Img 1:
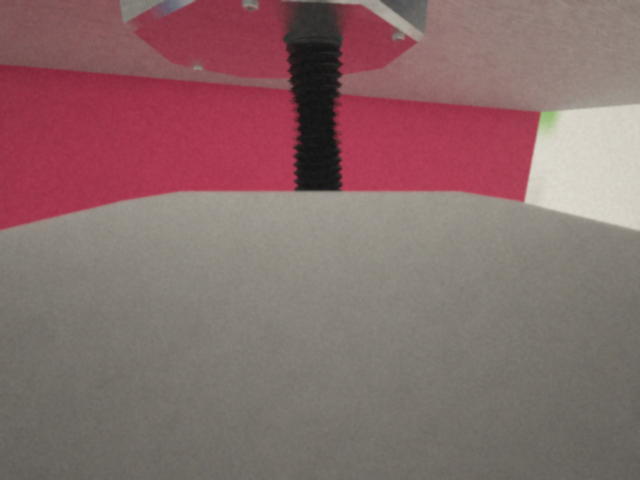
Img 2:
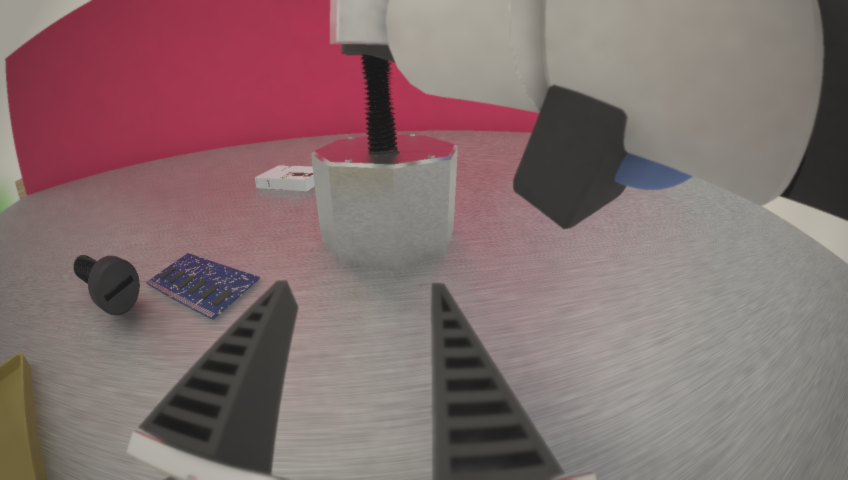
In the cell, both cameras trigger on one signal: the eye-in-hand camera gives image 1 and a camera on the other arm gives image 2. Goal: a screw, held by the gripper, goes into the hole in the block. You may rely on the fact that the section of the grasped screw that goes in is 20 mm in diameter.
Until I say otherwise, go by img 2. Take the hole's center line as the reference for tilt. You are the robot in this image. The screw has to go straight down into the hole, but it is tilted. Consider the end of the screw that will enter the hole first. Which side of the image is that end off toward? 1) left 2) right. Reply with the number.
2
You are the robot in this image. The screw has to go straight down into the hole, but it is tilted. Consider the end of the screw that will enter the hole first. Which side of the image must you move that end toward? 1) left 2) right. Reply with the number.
1
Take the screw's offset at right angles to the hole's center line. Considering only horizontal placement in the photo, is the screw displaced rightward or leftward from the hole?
It's displaced leftward.
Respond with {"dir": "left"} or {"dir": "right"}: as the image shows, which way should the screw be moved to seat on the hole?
{"dir": "right"}
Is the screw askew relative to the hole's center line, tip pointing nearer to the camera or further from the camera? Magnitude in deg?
nearer, 3 degrees
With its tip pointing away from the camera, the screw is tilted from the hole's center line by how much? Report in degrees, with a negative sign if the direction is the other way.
-3
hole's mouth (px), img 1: (313, 39)
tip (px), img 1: (314, 43)
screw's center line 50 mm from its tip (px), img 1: (318, 188)
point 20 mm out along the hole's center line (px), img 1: (313, 103)
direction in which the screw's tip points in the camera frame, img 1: [-0.03, -0.93, -0.36]
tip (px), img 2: (383, 151)
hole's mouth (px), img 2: (384, 152)
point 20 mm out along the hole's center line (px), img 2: (383, 122)
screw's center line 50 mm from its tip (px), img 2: (377, 74)
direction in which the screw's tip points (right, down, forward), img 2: [0.05, 0.90, 0.44]
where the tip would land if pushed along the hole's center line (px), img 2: (383, 152)
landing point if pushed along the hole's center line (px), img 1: (314, 40)
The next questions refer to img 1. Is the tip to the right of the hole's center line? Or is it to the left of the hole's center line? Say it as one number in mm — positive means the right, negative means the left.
0
